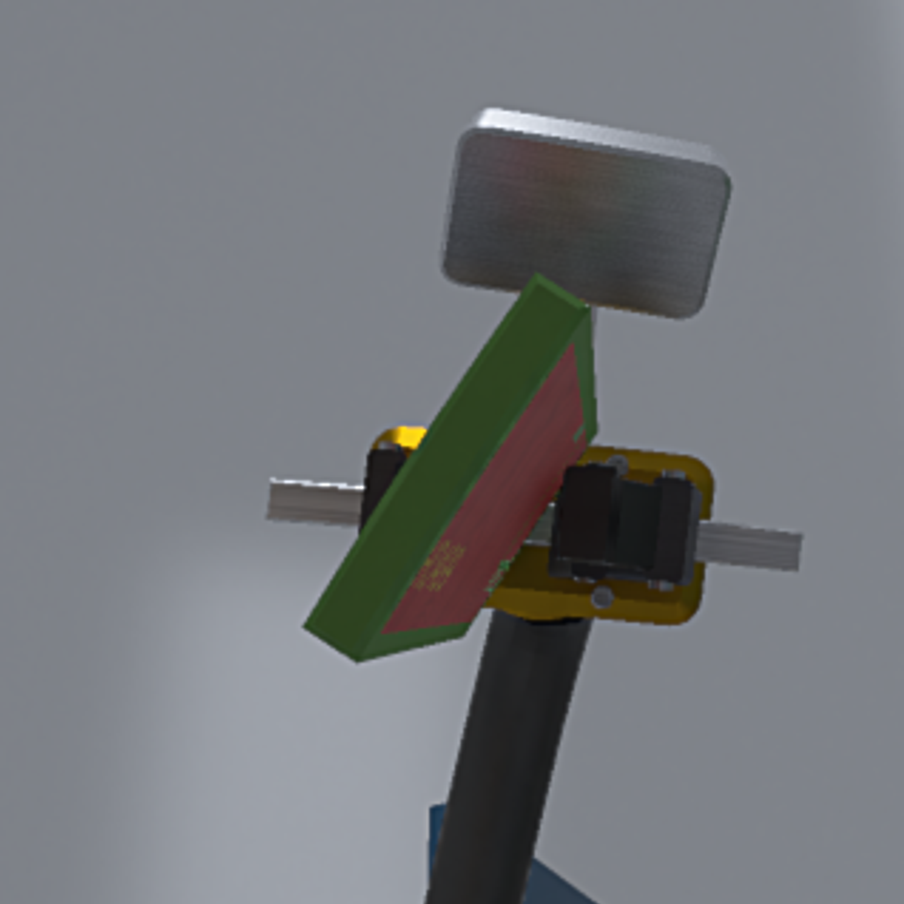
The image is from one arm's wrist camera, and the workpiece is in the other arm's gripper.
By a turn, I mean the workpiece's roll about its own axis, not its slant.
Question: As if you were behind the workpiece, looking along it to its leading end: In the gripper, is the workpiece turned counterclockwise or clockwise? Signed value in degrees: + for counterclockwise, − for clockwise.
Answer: 27

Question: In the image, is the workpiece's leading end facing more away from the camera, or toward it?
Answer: Toward

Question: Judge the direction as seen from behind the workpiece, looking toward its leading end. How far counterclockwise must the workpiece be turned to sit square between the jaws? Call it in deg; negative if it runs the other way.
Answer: -27
